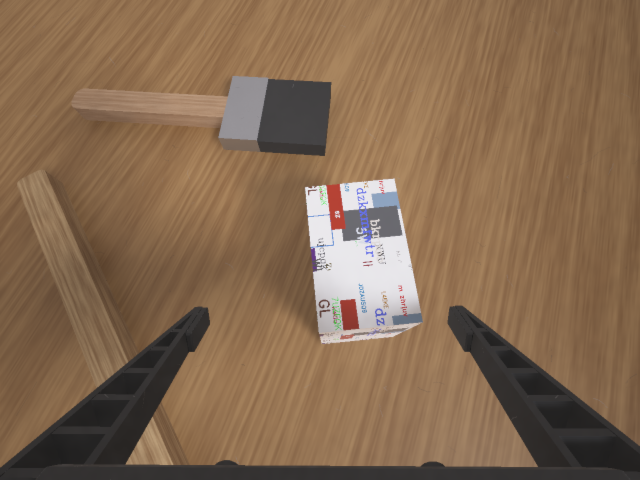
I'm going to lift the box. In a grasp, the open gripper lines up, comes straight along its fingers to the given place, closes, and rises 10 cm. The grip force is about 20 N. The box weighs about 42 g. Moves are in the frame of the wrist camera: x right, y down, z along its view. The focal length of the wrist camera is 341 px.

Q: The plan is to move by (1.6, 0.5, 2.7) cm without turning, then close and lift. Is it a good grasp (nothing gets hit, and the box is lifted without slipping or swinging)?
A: Yes.

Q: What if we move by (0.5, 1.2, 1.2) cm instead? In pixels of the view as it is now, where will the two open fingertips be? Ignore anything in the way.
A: (232, 336) and (449, 336)

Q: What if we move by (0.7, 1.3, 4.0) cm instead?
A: (249, 324) and (431, 324)

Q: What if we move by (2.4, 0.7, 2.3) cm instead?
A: (279, 319) and (482, 318)

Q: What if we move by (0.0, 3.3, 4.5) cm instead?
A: (238, 360) and (414, 360)
